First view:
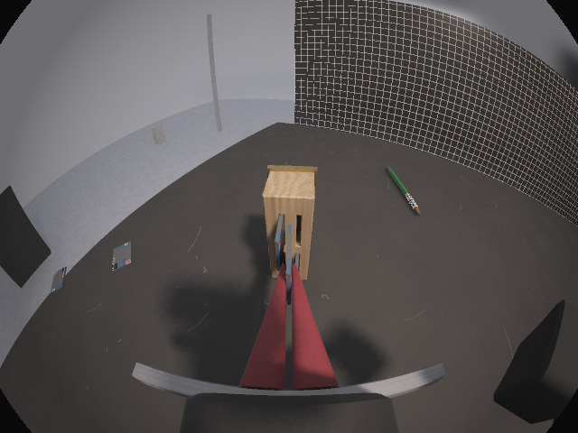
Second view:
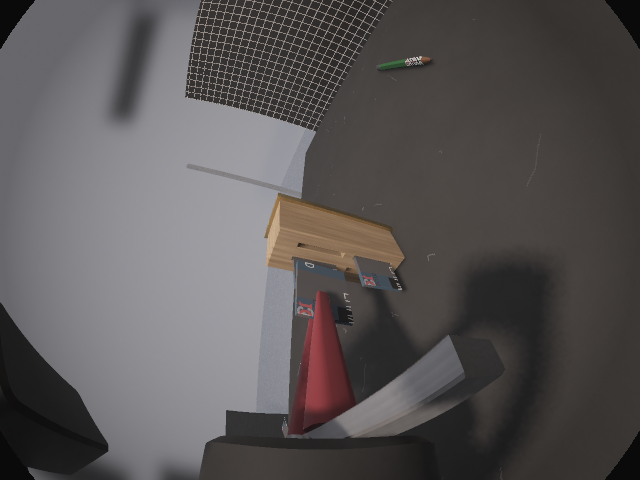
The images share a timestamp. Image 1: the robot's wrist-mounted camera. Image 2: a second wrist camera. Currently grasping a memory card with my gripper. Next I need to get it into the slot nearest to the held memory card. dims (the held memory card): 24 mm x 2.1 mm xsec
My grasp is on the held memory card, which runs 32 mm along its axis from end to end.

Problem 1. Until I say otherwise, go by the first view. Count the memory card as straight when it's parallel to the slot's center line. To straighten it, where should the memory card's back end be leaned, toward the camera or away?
It should be leaned away from the camera.
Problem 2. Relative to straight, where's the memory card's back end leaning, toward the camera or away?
It's leaning toward the camera.
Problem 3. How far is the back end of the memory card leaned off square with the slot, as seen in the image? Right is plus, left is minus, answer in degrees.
3.5°
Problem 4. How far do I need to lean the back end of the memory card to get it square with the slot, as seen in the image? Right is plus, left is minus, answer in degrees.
-3.5°
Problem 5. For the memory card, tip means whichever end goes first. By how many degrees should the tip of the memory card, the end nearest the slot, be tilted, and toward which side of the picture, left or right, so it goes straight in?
3.5° to the right
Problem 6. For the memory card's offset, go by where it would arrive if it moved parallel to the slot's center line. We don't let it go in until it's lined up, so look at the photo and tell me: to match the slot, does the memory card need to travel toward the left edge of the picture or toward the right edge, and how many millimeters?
Toward the right edge, 4.1 mm
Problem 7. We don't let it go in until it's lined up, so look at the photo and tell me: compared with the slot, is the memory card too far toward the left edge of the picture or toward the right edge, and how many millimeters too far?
Toward the left edge, 4.1 mm
